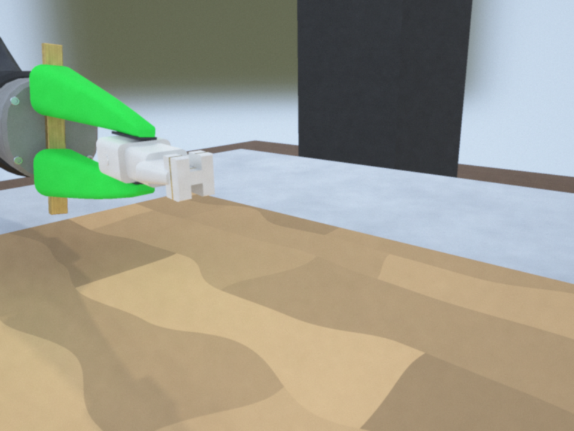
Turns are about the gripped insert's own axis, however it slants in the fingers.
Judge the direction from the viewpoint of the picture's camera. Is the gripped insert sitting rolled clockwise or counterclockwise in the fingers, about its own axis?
counterclockwise

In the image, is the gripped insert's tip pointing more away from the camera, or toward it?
toward

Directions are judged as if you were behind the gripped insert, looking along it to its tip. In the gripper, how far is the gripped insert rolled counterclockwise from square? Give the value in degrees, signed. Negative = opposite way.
-7
